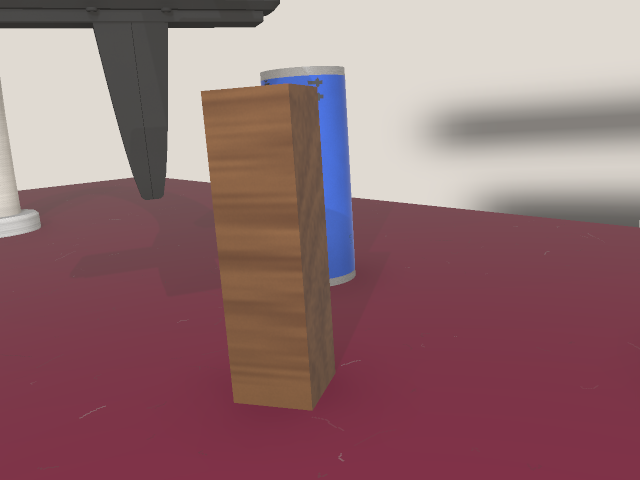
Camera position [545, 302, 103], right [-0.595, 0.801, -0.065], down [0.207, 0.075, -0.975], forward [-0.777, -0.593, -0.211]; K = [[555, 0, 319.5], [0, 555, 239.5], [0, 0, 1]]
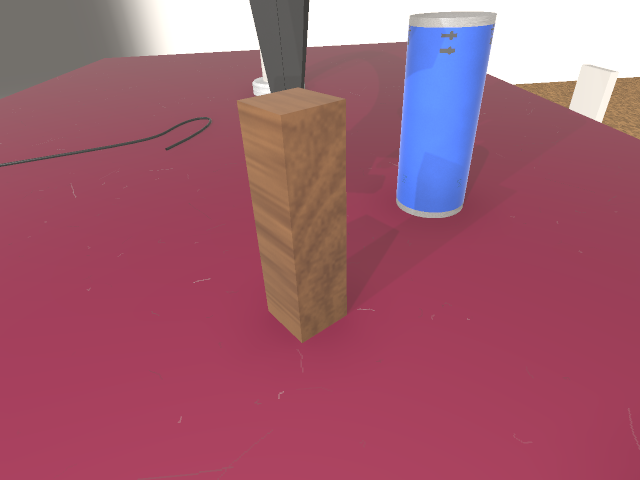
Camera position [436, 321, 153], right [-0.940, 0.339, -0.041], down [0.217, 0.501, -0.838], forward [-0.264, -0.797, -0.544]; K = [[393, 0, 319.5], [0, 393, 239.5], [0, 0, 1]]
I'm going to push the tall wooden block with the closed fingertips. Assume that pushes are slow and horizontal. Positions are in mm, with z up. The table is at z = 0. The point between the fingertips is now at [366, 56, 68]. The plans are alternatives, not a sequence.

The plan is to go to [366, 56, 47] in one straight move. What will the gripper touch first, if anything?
Nothing

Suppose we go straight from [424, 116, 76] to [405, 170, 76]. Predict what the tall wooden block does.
It starts to tip over.

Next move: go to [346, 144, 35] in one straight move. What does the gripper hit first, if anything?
Nothing
